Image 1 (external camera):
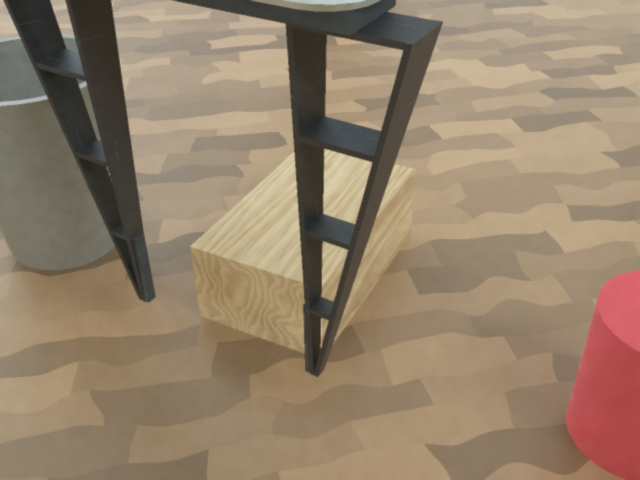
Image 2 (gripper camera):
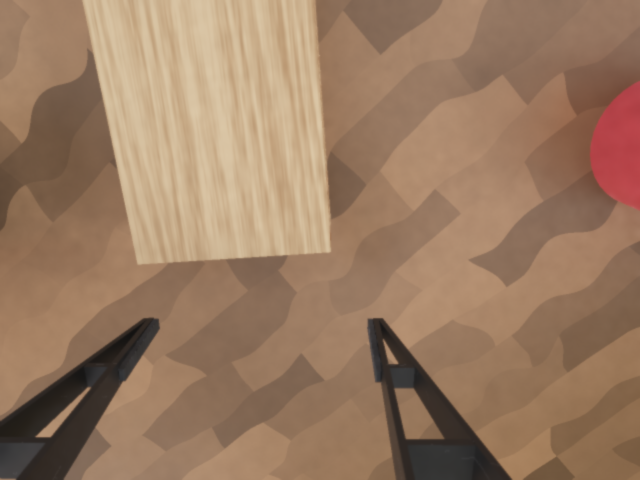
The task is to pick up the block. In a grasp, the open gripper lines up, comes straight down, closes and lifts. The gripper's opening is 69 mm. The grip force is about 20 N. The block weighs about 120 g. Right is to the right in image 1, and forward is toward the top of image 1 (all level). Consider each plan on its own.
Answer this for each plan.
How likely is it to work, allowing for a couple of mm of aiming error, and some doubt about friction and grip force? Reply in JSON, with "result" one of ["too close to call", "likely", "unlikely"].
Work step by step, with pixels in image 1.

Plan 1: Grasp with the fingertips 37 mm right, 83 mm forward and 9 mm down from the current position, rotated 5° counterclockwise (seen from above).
Open fingertips: (262, 203) and (399, 239)
Their height above the table: 18 mm
Way in: clear.
The fingers overlap it by 18 mm from their tips.
Width at the pads: 57 mm
Once gripped, the pads press on it head-on.
Weight: about 120 g
Center of mass: (312, 239), 16 mm horizontally from the middle of where it's gripped
The pads can hold that.
Answer: {"result": "likely"}

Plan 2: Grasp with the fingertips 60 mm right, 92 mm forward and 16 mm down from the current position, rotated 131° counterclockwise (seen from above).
Open fingertips: (359, 184) and (393, 267)
Their height above the table: 11 mm
Way in: clear.
The fingers overlap it by 26 mm from their tips.
They meet a corner or a slope.
That's too steep for friction to hold.
Answer: {"result": "unlikely"}

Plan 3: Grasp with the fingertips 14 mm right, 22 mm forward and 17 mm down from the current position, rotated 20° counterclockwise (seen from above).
Open fingertips: (186, 314) and (356, 335)
Their height above the table: 10 mm
Way in: clear.
The fingers overlap it by 26 mm from their tips.
They meet a corner or a slope.
That's too steep for friction to hold.
Answer: {"result": "unlikely"}

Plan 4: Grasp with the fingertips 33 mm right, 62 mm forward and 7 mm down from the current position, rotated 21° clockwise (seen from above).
Open fingertips: (273, 209) and (371, 284)
Their height above the table: 20 mm
Way in: a finger hits the block at (268, 180).
Answer: {"result": "unlikely"}

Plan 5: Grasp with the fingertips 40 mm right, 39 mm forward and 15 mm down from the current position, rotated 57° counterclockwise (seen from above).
Open fingertips: (257, 320) and (406, 270)
Their height above the table: 12 mm
Way in: clear.
The fingers overlap it by 25 mm from their tips.
They meet a corner or a slope.
That's too steep for friction to hold.
Answer: {"result": "unlikely"}

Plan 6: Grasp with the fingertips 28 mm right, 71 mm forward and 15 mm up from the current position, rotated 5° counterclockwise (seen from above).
Open fingertips: (236, 172) and (382, 209)
Their height above the table: 42 mm
Way in: clear.
Between the pads: nothing. They close 6 mm short of it.
Answer: {"result": "unlikely"}
